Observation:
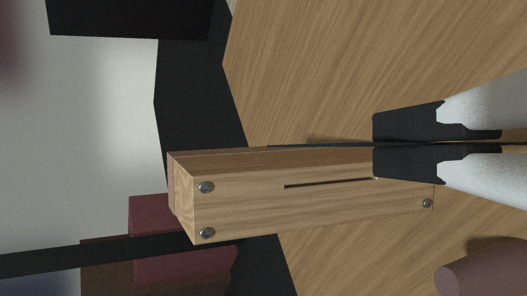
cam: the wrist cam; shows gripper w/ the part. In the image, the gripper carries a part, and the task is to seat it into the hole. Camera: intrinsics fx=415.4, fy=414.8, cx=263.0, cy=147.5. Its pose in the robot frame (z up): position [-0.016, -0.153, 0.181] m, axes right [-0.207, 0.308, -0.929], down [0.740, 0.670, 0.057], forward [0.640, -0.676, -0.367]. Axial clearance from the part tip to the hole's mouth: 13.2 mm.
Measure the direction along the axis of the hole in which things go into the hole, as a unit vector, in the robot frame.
[0.56, -0.83, 0.00]
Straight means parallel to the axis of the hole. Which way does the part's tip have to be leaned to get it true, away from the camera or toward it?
Toward
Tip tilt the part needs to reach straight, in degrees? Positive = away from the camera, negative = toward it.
-9.4°
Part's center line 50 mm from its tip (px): [378, 145]
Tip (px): [322, 146]
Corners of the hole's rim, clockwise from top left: [286, 185], [375, 176], [375, 179], [286, 188]
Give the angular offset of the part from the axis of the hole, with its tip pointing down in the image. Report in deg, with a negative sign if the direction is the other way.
5.8
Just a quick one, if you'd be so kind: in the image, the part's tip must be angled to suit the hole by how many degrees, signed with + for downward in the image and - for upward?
-5.8°
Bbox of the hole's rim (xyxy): [286, 176, 375, 188]
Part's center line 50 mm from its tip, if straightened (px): [392, 165]
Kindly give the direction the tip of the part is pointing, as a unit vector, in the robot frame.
[0.67, -0.73, -0.12]
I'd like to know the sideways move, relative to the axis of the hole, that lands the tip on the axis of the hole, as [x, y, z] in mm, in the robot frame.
[18.2, 12.2, -14.4]
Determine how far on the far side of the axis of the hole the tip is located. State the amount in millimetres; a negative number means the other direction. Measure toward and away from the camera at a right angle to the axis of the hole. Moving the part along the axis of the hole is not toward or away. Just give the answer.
-21.4
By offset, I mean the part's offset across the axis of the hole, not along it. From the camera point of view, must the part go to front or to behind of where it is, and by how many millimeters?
To behind, 21.4 mm
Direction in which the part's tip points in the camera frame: [-0.26, 0.00, 0.97]
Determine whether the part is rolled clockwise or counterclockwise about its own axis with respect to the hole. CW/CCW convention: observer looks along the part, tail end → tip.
Clockwise
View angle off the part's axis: 22.9 degrees
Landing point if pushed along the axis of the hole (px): [309, 142]
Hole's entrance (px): [333, 182]
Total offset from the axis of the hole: 26.2 mm
